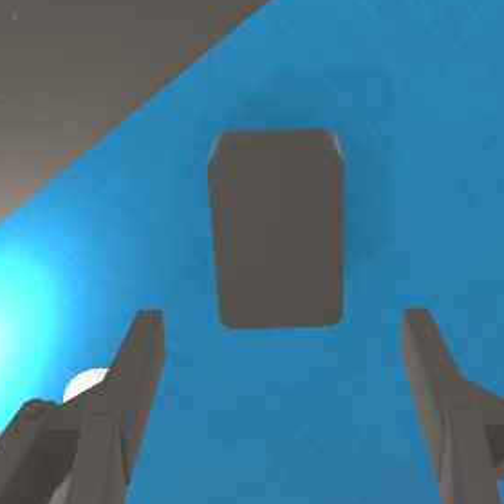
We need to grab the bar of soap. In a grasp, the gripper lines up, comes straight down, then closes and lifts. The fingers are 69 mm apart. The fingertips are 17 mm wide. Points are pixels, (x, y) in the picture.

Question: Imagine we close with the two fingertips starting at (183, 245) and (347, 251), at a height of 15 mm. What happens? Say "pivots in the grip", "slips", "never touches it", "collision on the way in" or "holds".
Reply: holds
